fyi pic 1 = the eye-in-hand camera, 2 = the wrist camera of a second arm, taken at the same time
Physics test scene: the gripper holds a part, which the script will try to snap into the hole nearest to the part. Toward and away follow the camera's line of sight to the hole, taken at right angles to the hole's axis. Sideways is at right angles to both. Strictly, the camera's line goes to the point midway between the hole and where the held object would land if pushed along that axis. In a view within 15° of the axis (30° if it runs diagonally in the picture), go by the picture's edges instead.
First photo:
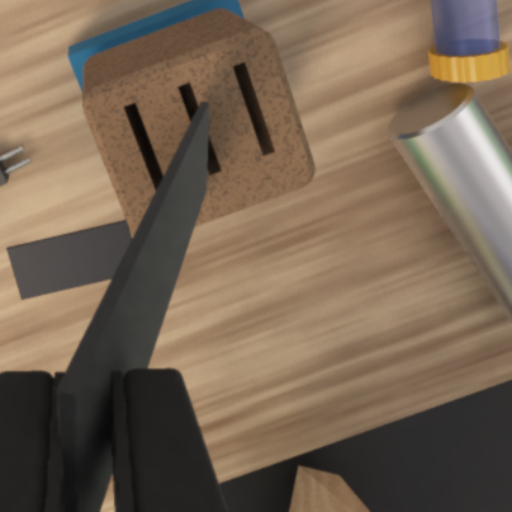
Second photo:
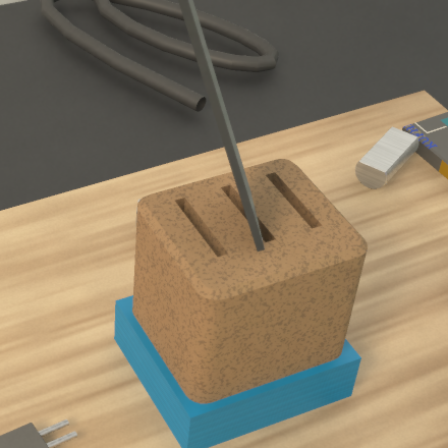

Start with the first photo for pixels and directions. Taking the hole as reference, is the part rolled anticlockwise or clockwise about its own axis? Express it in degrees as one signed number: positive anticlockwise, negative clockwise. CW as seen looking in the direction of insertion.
-20
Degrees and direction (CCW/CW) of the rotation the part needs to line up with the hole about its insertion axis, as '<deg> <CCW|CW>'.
20 CCW
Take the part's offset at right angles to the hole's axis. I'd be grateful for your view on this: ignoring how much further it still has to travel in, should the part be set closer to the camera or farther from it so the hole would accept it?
closer
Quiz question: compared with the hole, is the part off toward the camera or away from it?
Away from it
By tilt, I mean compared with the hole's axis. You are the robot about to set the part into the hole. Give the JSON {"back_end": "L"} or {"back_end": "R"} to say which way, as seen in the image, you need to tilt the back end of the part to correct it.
{"back_end": "R"}
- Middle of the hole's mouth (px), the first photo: [200, 129]
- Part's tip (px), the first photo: [204, 146]
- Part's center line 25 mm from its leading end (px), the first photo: [187, 188]
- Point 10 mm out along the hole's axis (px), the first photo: [207, 142]
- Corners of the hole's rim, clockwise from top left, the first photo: [177, 86], [190, 82], [221, 171], [209, 175]
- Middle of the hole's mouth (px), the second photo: [247, 212]
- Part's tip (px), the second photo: [253, 220]
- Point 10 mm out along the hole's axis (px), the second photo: [251, 184]
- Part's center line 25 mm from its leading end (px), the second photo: [233, 154]
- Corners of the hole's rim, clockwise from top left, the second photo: [220, 187], [230, 184], [276, 239], [265, 242]
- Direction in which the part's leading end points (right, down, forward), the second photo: [0.30, 0.63, 0.72]
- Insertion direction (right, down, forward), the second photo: [-0.02, 0.71, 0.70]
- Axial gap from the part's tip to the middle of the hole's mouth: 1.0 mm
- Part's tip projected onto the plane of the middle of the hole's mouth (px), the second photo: [253, 222]
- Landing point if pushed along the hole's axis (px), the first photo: [203, 145]
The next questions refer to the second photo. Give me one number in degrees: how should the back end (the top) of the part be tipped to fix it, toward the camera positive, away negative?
-8°
